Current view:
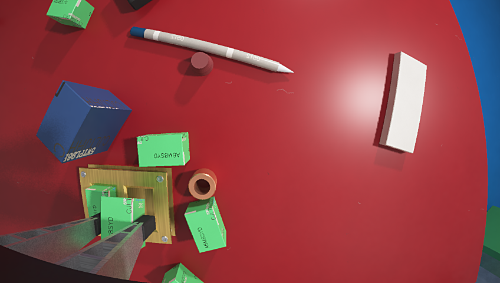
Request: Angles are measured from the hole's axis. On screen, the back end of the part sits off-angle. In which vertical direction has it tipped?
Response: Up
